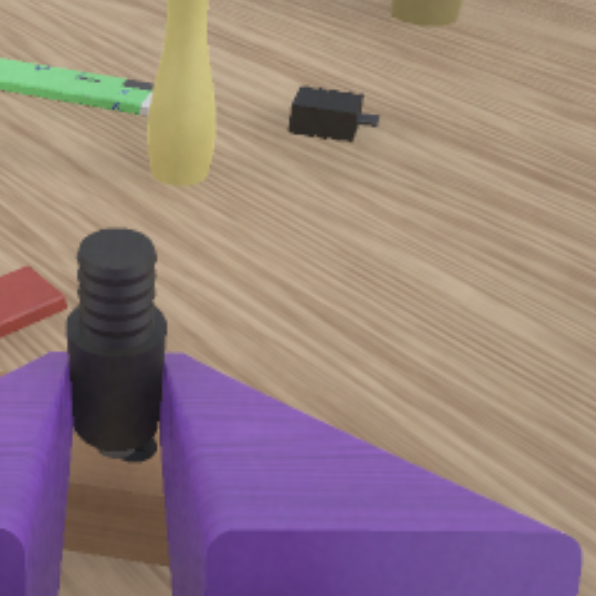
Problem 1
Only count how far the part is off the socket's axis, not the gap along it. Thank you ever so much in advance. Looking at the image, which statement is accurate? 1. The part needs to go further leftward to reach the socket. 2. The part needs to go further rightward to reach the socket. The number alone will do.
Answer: 2
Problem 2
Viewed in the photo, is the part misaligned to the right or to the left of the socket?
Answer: Left
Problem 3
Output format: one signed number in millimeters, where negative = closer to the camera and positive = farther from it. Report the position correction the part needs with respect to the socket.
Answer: 7.4
